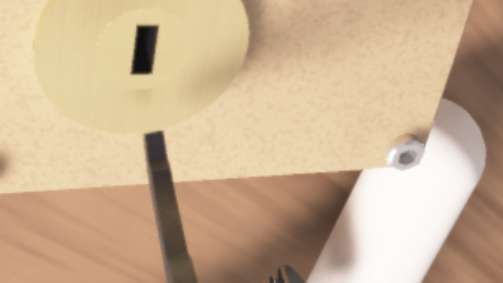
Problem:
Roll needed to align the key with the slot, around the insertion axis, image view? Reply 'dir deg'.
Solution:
cw 9.4
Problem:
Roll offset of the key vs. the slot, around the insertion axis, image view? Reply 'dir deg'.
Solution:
ccw 9.4
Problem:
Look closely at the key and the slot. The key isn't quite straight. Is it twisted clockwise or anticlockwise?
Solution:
anticlockwise
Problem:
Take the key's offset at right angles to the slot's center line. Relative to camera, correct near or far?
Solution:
Near
